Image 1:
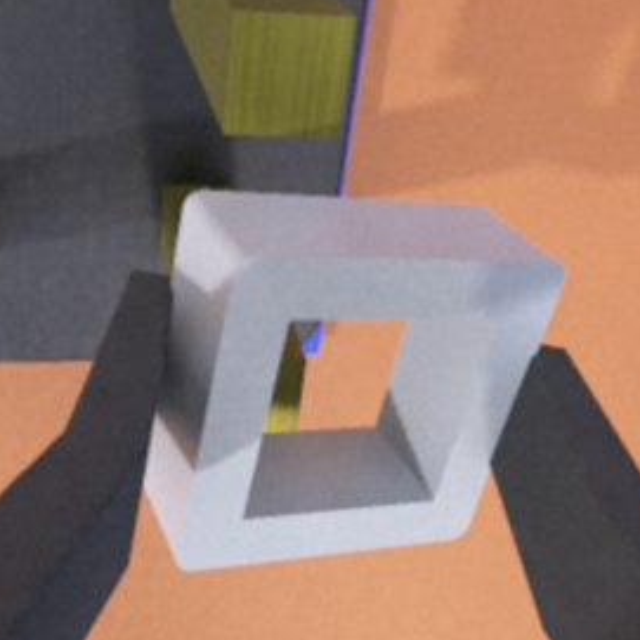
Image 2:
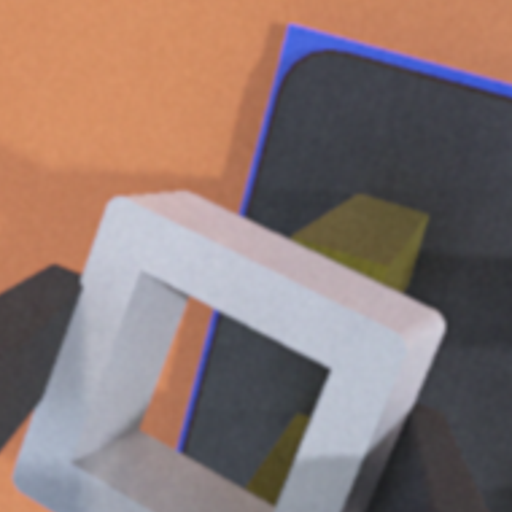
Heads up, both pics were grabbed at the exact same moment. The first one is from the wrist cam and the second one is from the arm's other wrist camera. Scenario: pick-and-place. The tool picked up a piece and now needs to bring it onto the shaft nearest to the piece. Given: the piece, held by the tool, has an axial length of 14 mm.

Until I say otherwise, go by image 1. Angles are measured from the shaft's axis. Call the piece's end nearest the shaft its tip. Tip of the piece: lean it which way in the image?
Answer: Right
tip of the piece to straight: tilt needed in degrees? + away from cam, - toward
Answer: +4.0°
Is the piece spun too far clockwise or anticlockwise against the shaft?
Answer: clockwise
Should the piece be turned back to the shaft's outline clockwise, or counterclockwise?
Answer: counterclockwise
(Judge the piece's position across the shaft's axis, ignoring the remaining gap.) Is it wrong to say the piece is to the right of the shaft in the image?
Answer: No
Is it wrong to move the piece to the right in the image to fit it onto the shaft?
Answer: Yes
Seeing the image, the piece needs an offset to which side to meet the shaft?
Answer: The left
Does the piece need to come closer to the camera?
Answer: No.
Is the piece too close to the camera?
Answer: Yes.
